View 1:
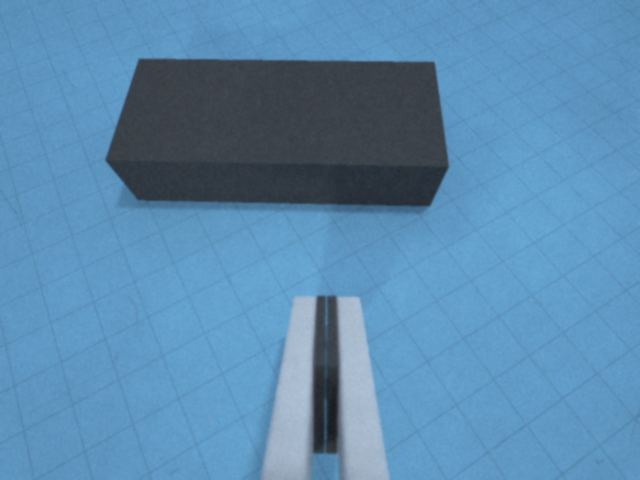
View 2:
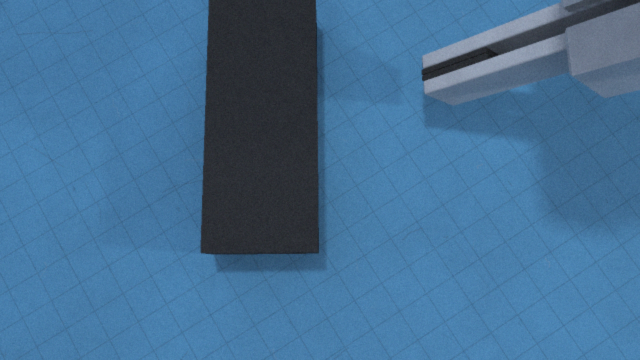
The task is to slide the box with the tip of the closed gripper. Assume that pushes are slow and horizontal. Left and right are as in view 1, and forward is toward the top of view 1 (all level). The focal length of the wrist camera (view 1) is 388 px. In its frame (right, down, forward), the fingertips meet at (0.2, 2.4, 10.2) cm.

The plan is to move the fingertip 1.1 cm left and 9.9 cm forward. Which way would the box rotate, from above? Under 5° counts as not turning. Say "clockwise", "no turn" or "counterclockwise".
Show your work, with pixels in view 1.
The push goes from (326, 332) to (295, 66).
In view 1, it goes mostly up.
The center of mass is at (284, 132). Projected to the push's height, it's at (282, 118).
The push's line passes right of the center of mass.
Pushing up, right of the center of mass, turns it counterclockwise.
Answer: counterclockwise

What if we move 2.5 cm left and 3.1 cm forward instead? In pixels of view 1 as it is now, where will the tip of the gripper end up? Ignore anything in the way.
(241, 227)

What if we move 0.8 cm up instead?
(326, 325)

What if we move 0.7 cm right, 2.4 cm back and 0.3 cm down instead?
(356, 433)
